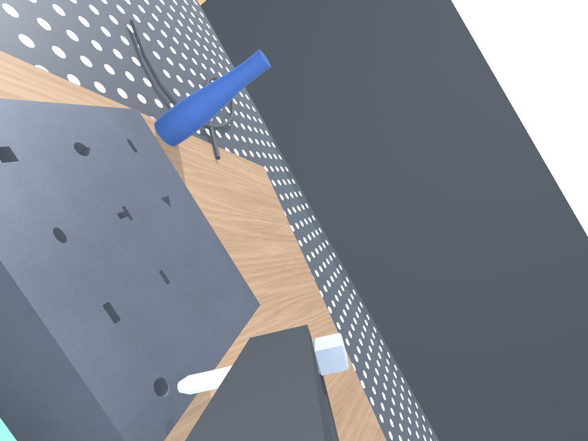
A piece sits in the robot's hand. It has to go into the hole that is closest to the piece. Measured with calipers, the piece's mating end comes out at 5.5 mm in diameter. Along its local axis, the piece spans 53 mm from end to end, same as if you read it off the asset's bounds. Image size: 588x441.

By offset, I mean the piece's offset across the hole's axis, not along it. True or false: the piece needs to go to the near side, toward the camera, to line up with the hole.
True
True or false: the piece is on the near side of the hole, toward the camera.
False
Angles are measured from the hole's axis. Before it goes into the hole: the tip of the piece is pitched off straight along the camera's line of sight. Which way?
Toward the lens
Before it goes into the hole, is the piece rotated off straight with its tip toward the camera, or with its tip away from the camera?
It's rotated with its tip toward the camera.
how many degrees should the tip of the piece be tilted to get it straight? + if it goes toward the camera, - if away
-16.8°
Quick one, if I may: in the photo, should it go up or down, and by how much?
Up, 2.3 mm
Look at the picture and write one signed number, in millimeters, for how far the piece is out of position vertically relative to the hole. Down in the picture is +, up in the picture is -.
+2.3 mm
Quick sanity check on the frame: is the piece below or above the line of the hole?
Below
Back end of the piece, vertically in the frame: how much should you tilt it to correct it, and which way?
10.4°, up
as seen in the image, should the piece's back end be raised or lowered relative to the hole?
it should be raised.
